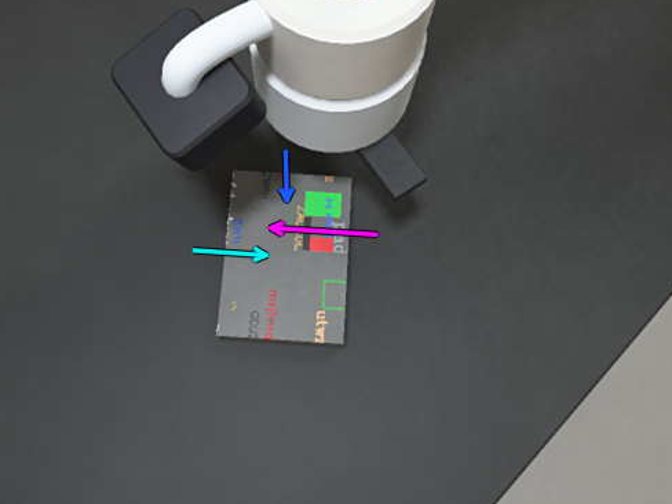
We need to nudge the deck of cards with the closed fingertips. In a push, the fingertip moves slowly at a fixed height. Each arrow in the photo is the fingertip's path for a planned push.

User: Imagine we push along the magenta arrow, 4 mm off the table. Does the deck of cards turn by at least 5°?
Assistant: Yes
